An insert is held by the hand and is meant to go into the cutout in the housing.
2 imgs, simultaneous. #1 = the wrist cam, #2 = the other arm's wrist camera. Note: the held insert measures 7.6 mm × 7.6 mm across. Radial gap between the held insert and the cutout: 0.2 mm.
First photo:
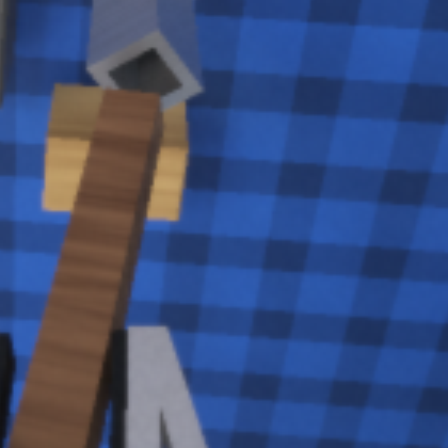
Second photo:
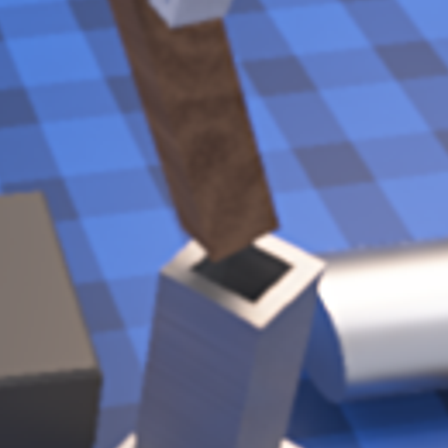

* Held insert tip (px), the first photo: [135, 107]
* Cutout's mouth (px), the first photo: [145, 79]
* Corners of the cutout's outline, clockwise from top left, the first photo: [106, 72], [153, 47], [183, 86], [137, 110]
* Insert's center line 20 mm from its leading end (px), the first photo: [102, 245]
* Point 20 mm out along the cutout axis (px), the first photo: [146, 179]
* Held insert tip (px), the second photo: [229, 228]
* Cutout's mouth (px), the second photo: [242, 267]
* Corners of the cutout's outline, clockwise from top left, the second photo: [188, 269], [231, 230], [297, 265], [254, 306]
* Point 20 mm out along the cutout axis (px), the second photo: [272, 113]
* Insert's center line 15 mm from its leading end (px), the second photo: [194, 108]
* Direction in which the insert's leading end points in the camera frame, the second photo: [0.35, 0.78, 0.52]
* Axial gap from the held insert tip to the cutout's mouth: 4.6 mm
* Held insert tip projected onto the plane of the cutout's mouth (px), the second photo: [223, 260]
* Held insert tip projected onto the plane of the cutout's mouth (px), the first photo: [135, 87]
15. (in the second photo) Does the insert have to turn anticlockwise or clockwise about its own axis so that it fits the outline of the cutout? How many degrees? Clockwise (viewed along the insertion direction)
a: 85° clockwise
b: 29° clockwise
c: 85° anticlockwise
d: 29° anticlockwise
d
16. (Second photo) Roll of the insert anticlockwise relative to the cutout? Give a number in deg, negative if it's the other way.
-29
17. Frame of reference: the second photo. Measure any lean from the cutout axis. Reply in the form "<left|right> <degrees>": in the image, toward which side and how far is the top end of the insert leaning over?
left 21
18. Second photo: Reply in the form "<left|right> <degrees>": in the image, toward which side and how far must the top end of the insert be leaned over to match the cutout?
right 21
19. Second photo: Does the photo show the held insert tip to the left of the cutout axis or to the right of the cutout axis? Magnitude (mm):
Left, 2.0 mm
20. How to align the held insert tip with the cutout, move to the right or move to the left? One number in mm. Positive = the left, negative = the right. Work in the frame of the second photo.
-2.0
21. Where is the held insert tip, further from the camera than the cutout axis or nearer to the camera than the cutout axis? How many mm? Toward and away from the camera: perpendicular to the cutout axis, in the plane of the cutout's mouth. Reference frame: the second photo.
Further, 0.5 mm
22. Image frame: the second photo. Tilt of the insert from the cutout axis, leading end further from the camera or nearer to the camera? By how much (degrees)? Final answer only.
Nearer, 1°
